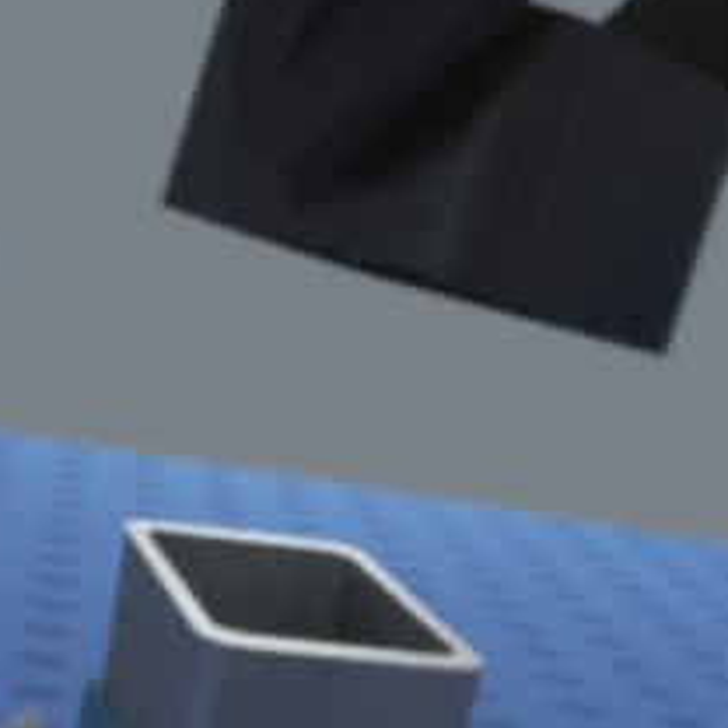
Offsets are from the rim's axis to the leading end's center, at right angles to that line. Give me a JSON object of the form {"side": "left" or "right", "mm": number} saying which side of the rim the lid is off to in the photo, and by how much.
{"side": "right", "mm": 5.6}
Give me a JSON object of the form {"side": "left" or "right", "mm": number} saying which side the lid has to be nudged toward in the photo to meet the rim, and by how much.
{"side": "left", "mm": 5.6}
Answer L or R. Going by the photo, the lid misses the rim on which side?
R
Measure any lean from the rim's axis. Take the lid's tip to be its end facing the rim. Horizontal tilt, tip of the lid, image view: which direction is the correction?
Right
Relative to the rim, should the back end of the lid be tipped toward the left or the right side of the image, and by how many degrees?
Toward the left side, 8 degrees
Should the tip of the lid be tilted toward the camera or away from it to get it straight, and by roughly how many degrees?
Away from the camera, 5°
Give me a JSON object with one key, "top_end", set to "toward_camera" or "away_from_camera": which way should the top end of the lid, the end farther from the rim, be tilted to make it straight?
{"top_end": "toward_camera"}
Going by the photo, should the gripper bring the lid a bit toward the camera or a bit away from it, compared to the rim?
A bit toward the camera, 5.4 mm.
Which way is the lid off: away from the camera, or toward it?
away
